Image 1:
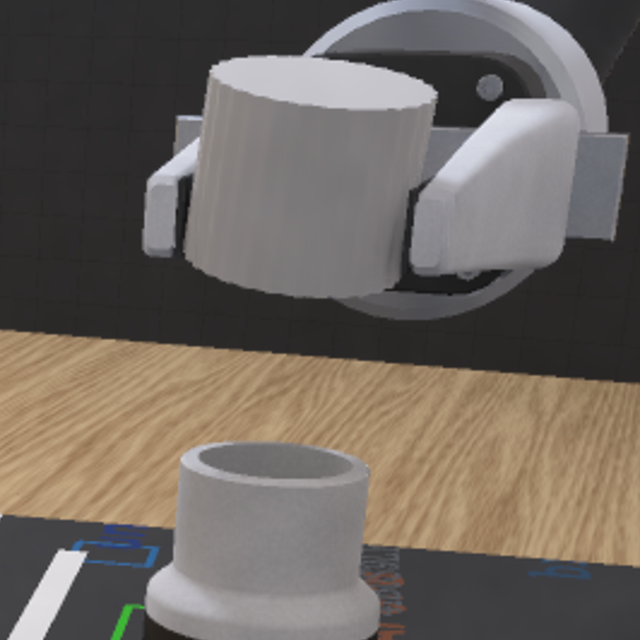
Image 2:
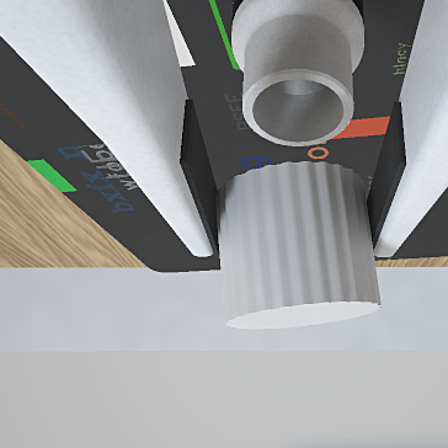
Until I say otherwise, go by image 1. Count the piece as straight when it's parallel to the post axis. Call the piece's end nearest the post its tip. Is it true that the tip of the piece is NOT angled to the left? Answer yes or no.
no

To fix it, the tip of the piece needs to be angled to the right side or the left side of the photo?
It needs to be angled to the right side.

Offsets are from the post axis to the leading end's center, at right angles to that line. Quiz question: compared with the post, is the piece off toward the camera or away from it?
Away from it

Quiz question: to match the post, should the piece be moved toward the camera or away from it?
Toward it

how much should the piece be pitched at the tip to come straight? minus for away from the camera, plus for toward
+9.7°

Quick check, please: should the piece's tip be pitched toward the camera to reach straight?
Yes

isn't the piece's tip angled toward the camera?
no
